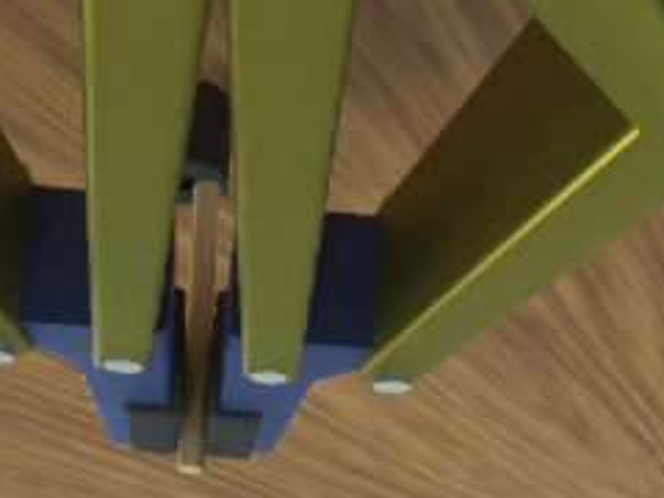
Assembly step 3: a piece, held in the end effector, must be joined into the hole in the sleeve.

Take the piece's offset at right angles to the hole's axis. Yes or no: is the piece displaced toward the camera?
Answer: Yes
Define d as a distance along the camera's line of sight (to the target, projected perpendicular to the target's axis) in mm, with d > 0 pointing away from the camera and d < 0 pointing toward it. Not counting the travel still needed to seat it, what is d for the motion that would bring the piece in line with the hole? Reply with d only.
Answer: 10.2
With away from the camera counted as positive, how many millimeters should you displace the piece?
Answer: 10.2 mm
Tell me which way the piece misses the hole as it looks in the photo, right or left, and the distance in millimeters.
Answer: Right, 4.1 millimeters
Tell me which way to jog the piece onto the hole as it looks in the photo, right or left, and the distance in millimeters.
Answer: Left, 4.1 millimeters
